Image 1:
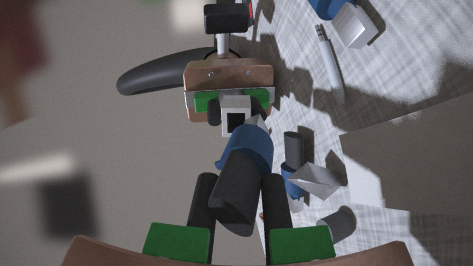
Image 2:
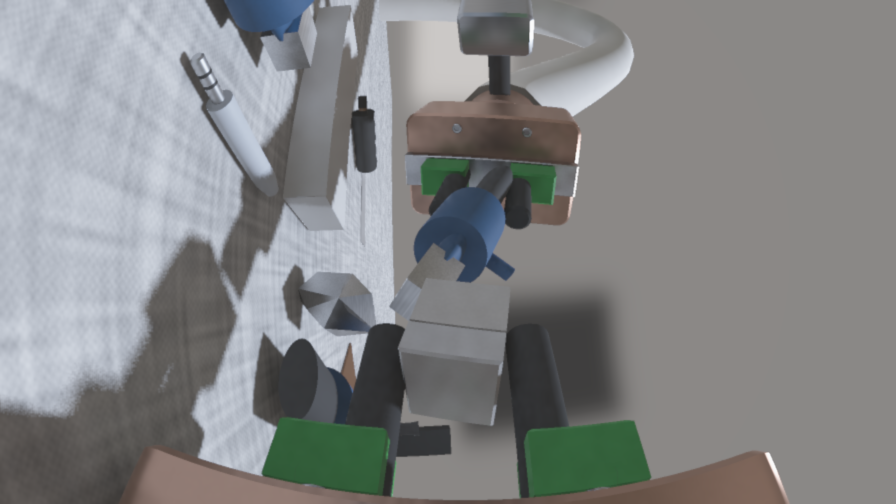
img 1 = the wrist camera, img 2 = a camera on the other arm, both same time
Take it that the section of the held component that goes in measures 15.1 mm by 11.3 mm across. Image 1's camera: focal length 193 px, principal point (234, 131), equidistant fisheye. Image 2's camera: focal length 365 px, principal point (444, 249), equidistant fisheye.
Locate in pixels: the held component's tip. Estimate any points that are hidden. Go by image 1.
(257, 125)
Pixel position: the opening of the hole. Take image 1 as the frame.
(236, 123)
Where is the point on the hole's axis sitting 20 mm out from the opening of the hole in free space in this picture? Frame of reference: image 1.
(235, 139)
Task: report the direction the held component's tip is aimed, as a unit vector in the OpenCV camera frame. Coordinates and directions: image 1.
[0.22, -0.49, 0.84]
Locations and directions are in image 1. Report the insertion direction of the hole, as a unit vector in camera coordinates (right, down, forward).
[0.03, -0.53, 0.85]
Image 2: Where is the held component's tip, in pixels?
(413, 305)
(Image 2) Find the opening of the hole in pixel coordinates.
(467, 318)
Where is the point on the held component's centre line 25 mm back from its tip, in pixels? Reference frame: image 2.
(447, 255)
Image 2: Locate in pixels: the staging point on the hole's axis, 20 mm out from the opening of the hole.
(477, 273)
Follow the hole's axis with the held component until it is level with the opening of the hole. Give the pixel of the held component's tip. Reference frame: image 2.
(411, 311)
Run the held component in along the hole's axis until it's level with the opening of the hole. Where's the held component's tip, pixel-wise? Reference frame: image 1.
(257, 123)
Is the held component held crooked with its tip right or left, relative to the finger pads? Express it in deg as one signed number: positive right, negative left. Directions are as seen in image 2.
-11
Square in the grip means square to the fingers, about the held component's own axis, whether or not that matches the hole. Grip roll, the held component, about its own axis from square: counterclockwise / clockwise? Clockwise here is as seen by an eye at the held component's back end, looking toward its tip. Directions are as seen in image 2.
counterclockwise
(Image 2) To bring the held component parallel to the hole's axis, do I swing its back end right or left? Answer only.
left
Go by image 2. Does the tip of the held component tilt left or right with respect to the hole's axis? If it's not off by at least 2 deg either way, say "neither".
left
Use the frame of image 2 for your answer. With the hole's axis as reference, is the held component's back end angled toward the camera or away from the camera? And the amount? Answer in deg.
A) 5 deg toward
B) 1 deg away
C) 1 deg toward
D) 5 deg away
A
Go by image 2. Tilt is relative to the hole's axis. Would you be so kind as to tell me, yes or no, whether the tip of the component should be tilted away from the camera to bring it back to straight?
No
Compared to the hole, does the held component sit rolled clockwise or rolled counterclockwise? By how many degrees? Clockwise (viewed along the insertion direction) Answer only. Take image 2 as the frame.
30 deg counterclockwise
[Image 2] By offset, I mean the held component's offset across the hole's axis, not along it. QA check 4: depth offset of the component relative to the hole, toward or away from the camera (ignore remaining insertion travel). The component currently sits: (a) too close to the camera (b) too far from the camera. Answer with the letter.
b
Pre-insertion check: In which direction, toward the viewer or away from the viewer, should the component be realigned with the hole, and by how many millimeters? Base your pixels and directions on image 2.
Toward the viewer, 3.7 mm
